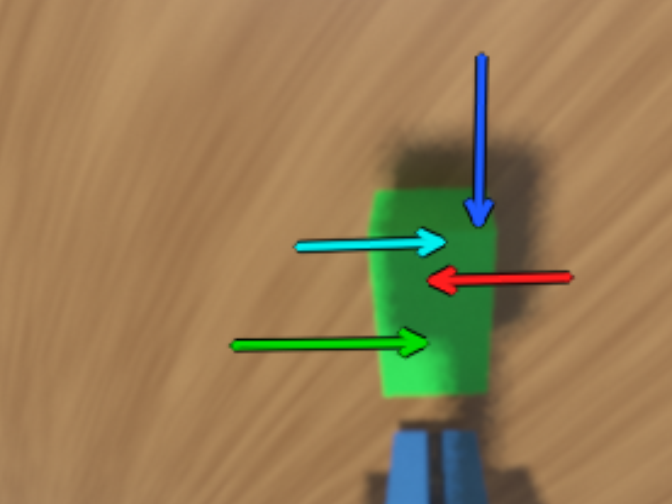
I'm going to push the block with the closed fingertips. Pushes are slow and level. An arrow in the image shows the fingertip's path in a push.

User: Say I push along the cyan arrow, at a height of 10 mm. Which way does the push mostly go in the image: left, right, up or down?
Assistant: right

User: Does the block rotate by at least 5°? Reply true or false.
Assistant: true
